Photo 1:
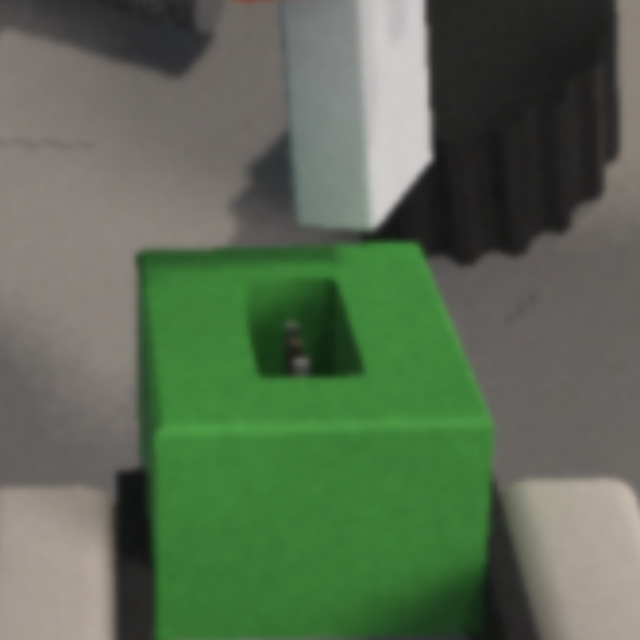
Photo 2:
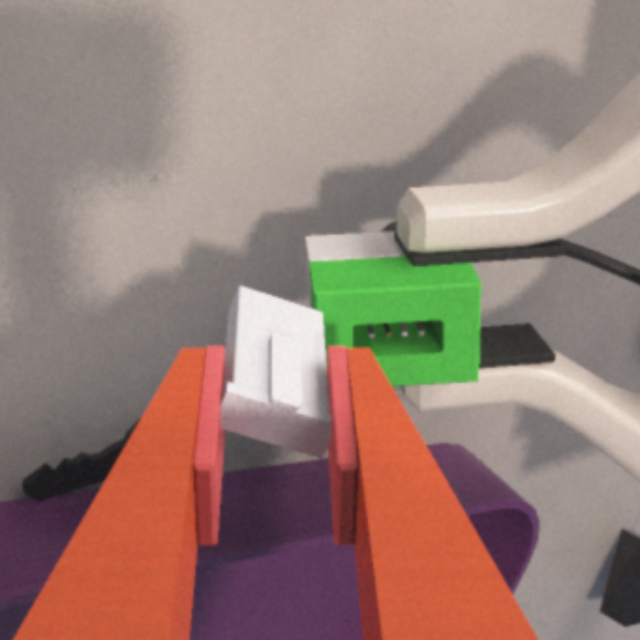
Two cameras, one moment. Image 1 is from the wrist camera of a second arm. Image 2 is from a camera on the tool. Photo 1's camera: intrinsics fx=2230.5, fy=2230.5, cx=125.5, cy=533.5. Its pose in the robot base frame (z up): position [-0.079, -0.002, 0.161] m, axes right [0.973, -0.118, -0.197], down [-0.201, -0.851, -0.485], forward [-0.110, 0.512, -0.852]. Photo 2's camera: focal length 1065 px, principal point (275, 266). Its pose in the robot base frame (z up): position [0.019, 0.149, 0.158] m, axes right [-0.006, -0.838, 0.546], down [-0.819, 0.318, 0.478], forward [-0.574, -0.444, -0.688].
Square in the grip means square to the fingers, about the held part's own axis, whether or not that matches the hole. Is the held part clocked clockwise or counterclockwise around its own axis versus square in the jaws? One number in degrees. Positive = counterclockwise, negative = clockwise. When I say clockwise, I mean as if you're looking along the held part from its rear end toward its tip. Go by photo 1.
-21
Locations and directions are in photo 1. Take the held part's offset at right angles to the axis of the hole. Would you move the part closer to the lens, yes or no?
Yes
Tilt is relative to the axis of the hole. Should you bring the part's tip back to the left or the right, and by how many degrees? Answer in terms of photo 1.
The left, 5°
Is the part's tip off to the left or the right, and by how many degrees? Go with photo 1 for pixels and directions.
The right, 5°
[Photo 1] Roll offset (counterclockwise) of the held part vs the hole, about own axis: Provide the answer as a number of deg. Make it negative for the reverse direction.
-23
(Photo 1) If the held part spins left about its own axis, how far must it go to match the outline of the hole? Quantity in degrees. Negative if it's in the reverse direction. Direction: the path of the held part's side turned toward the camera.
-23
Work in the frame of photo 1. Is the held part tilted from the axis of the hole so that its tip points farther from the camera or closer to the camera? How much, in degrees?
1° closer
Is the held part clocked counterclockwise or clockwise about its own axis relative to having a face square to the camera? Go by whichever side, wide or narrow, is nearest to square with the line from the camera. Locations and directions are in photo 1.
Clockwise
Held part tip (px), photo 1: (365, 194)
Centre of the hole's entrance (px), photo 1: (299, 325)
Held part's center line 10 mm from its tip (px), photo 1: (355, 30)
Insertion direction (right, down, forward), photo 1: [0.01, 0.88, 0.47]
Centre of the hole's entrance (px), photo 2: (398, 338)
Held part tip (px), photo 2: (275, 312)
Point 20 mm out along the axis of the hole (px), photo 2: (418, 406)
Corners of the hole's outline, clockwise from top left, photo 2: (352, 324), (443, 319), (443, 352), (353, 357)
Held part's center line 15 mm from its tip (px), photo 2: (275, 369)
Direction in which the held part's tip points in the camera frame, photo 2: [0.00, -0.47, 0.88]
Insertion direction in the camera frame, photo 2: [-0.03, -0.38, 0.92]
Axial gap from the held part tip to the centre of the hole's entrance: 0.8 mm
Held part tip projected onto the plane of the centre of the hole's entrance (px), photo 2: (275, 310)
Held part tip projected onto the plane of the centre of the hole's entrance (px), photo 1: (364, 207)
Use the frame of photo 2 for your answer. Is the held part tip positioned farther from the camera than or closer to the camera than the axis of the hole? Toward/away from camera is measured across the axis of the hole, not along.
Closer
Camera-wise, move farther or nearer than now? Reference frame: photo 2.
Farther
